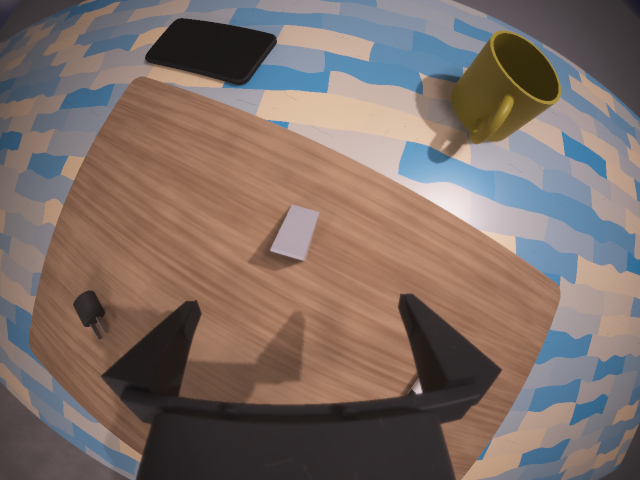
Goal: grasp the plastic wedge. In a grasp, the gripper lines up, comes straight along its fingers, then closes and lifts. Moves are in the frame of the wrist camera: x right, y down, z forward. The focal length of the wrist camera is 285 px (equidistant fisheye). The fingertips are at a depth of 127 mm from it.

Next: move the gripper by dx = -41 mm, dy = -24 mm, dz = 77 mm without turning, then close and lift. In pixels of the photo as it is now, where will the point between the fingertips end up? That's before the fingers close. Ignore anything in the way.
(248, 248)

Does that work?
No

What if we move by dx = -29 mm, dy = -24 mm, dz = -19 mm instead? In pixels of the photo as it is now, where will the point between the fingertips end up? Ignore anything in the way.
(220, 256)

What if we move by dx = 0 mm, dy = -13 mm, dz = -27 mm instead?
(290, 288)

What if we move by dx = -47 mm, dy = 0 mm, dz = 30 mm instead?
(220, 292)

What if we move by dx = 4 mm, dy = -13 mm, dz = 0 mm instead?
(304, 278)

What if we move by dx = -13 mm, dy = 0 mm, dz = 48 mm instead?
(282, 288)

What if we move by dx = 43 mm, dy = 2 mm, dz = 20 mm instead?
(381, 299)

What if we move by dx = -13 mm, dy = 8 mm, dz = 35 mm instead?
(279, 304)

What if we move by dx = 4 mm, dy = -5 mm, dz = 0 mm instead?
(305, 295)
